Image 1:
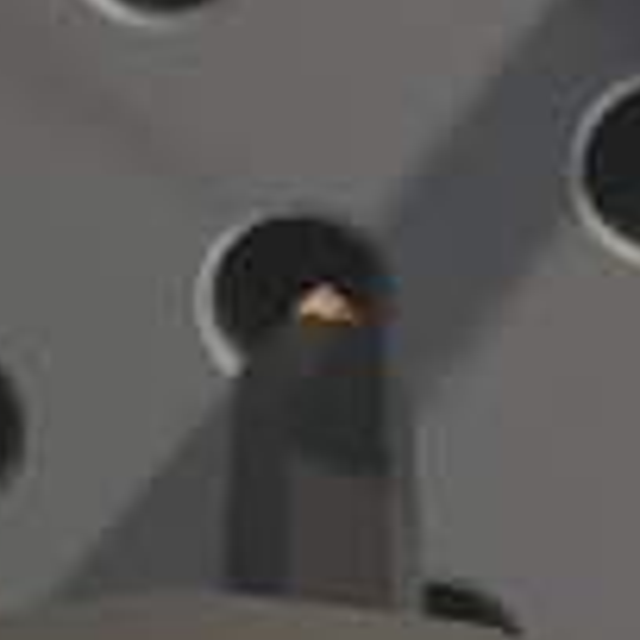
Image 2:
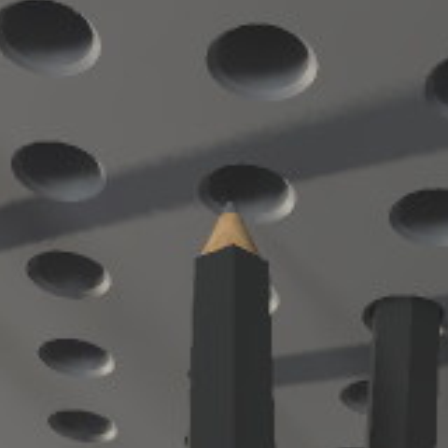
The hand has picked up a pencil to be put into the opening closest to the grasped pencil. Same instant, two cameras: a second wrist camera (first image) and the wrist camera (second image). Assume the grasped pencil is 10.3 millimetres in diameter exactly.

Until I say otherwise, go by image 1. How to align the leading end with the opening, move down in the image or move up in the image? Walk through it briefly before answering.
Leading end at (323, 292), opening at (295, 301)
Gap along the axis ≈ 1.8 mm
Pushed straight in, it lands at (323, 289)
Its miss has a component of 12.7 px up in the image
Scale that way ≈ 15.7 px/mm
Offset = 12.7 / 15.7 = 0.8 mm
Answer: Down
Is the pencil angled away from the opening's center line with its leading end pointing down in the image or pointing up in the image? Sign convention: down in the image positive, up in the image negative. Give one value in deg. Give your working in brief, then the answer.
Leading end at (323, 292)
30 mm back along its center line: (323, 518)
If it were straight, that would be at (325, 366)
The difference has a component of 156.1 px down in the image
At about 18.89 px/mm, that's 156.1 / 18.89 = 8.3 mm
Its rear end leans asin(8.3 / 30) = 16° that way, so its leading end points up in the image
Answer: -16
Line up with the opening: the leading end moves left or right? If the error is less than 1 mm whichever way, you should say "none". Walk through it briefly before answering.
Leading end at (323, 292), opening at (295, 301)
Gap along the axis ≈ 1.8 mm
Pushed straight in, it lands at (323, 289)
Its miss has a component of 27.9 px right
Scale that way ≈ 15.82 px/mm
Offset = 27.9 / 15.82 = 1.8 mm
Answer: Left
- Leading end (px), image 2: (230, 204)
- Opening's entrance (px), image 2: (246, 195)
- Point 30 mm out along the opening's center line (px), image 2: (219, 397)
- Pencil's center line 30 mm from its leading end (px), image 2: (230, 371)
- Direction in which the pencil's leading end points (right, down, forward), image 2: [0.04, -0.67, 0.74]
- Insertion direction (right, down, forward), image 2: [0.14, -0.83, 0.54]
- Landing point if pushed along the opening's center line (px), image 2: (232, 194)
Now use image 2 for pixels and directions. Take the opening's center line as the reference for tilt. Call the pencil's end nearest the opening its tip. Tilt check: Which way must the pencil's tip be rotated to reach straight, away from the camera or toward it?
The tip must be rotated 15° toward the camera.
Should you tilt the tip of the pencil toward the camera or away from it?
toward
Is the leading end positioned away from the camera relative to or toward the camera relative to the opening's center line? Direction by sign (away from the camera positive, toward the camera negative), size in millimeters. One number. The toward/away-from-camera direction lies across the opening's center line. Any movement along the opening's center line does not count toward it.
+0.2
